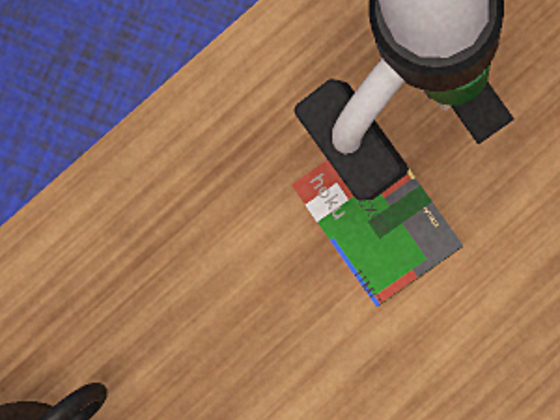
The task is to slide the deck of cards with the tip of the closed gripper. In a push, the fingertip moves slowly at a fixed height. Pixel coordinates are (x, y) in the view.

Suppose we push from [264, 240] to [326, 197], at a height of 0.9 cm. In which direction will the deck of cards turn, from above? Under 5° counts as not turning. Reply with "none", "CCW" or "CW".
CW
